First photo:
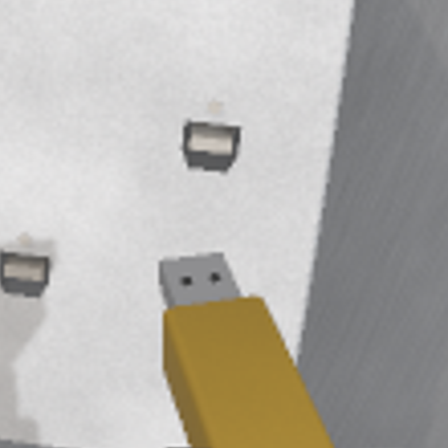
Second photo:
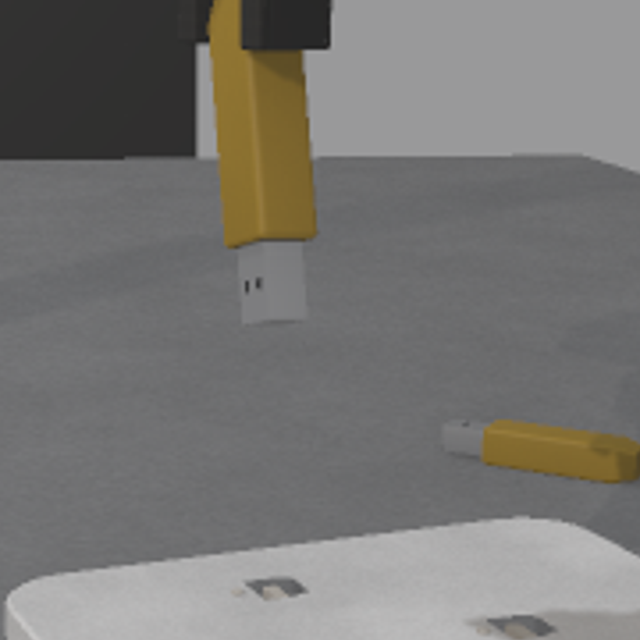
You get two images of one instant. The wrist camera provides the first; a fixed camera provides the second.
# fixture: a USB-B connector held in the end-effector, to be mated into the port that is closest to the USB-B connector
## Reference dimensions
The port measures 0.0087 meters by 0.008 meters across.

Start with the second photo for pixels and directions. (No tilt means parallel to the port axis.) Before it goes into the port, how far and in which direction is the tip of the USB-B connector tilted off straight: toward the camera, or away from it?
16° toward the camera

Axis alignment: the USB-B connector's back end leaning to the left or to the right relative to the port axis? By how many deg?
left, 5 degrees

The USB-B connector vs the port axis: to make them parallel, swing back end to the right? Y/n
yes

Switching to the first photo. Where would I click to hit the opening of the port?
(210, 147)

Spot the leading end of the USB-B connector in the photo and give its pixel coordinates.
(190, 279)

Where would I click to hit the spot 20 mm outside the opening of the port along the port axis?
(201, 206)

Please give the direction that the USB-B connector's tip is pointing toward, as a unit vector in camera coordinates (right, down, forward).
[-0.18, -0.39, 0.90]

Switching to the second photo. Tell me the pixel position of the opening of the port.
(277, 587)

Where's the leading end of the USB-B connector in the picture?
(277, 323)

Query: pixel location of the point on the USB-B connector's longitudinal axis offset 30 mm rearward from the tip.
(261, 124)

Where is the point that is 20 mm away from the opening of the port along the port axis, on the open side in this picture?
(279, 463)

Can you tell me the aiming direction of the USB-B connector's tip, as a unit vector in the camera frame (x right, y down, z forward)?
[0.07, 0.99, -0.08]

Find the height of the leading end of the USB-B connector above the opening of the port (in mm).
41.8 mm

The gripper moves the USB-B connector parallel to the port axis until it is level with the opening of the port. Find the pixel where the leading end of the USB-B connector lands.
(272, 588)

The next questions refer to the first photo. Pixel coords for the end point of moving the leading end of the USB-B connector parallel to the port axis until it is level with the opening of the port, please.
(211, 142)
